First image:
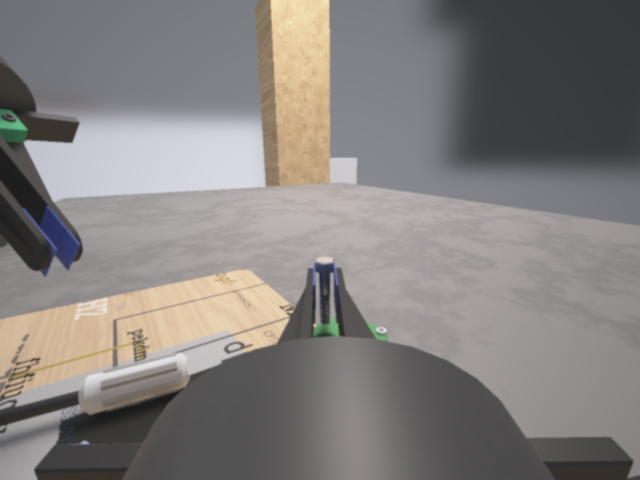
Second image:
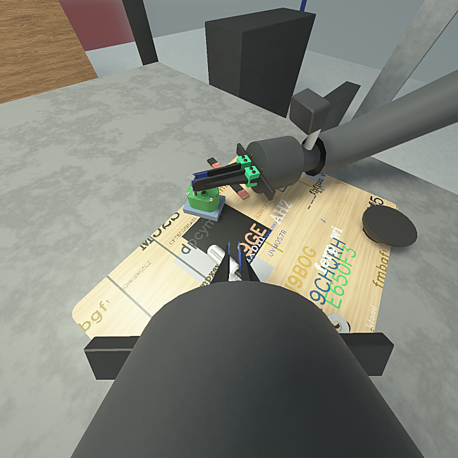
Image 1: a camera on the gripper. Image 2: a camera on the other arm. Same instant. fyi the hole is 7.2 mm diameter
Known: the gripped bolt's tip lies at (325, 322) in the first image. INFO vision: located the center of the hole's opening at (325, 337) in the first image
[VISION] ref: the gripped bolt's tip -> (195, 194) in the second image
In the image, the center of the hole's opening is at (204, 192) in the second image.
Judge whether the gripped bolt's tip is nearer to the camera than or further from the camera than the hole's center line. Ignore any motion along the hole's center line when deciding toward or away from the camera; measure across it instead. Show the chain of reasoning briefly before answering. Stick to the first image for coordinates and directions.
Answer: The first image: leading end at (325, 322), hole at (325, 337)
The second image: leading end at (195, 194), hole at (204, 192)
Let g be the gap along the axis, d the offset away from the first image's camera, and s the offset to the right in the first image
s ≈ 0.2 mm
In the first image it looks 7.5 mm out along the axis: 0.84 g + 0.54 d = 7.5
In the second image it looks -13.5 mm across the axis (right is positive): -0.98 d - 0.19 s = -13.5
Solving: g = 0.1 mm, d = 13.7 mm
Answer: Further
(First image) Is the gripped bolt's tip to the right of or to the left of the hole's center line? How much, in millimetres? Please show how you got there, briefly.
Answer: Leading end at (325, 322), hole at (325, 337)
Gap along the axis ≈ 0.1 mm
Pushed straight in, it lands at (325, 322)
Its miss has a component of 0.3 px to the right
Scale that way ≈ 1.99 px/mm
Offset = 0.3 / 1.99 = 0.2 mm
Answer: Right, 0.2 mm
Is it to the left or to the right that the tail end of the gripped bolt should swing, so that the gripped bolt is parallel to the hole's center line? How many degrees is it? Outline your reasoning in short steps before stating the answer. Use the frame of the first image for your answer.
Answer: Leading end at (325, 322)
30 mm back along its center line: (324, 268)
If it were straight, that would be at (324, 268)
The difference has a component of 0.0 px to the left
At about 2.01 px/mm, that's 0.0 / 2.01 = 0.0 mm
Its tail end leans asin(0.0 / 30) = 0° that way
Answer: 0°
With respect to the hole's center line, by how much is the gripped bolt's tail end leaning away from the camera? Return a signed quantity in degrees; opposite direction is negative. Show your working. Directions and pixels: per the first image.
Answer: If it were straight, the gripped bolt would be seen about 60° from end-on
It's seen about 60° from end-on
Its tail end leans 60 - 60 = 0°
Answer: 0
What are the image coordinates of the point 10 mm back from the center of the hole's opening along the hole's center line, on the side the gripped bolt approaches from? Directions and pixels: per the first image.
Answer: (324, 318)
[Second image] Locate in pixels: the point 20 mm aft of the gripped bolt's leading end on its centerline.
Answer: (193, 184)
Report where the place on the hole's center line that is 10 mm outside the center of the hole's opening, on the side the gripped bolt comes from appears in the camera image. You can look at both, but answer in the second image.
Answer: (203, 187)
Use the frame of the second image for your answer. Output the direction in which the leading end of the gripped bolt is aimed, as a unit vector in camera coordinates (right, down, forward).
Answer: [-0.03, 0.50, 0.87]
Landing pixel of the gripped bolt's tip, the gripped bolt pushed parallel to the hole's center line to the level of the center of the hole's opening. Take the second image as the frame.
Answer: (195, 194)
